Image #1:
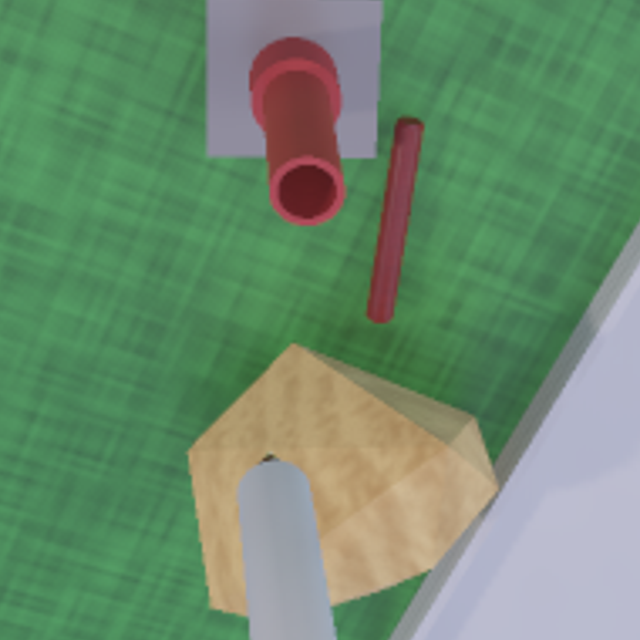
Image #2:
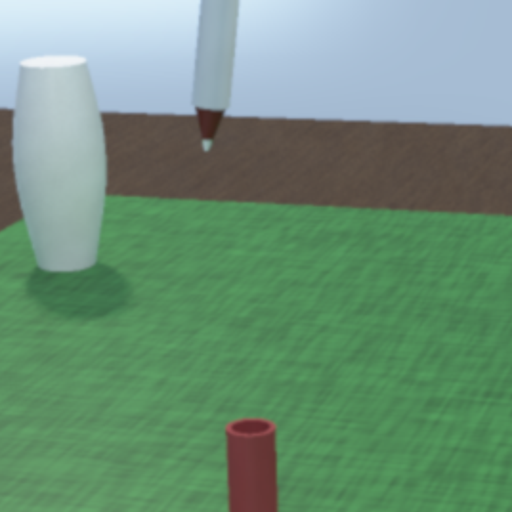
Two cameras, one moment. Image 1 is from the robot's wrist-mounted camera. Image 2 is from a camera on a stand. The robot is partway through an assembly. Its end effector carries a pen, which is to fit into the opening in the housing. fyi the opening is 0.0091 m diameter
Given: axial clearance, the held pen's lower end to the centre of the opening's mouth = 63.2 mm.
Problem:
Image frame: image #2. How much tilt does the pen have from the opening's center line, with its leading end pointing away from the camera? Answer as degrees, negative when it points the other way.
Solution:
1.2
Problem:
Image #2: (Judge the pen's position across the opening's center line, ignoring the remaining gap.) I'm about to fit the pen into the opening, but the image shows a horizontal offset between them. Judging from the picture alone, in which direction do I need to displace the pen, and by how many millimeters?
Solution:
Right, 8 mm.
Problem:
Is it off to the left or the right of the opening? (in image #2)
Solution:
left
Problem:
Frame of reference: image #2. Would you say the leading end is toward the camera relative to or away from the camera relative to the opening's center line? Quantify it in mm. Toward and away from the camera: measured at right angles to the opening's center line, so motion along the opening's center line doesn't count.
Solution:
away, 7 mm
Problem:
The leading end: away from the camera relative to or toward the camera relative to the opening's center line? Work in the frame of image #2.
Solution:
away
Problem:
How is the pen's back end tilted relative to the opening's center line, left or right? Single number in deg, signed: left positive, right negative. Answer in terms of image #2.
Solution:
-7.4
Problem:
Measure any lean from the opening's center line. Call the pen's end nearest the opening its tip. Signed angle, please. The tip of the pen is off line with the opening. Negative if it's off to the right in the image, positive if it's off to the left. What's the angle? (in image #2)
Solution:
7.4°
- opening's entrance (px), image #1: (307, 191)
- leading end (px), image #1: (269, 455)
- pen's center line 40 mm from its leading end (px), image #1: (291, 623)
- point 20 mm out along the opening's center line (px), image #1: (314, 248)
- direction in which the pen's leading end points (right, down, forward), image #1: [-0.22, -0.35, 0.91]
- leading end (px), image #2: (206, 150)
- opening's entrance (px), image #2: (250, 427)
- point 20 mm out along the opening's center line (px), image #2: (248, 344)
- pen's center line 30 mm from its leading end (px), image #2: (218, 14)
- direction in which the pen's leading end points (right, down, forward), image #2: [-0.09, 0.92, 0.37]
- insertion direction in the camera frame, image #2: [0.03, 0.93, 0.36]
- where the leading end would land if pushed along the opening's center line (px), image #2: (216, 417)
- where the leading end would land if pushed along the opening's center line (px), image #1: (257, 235)
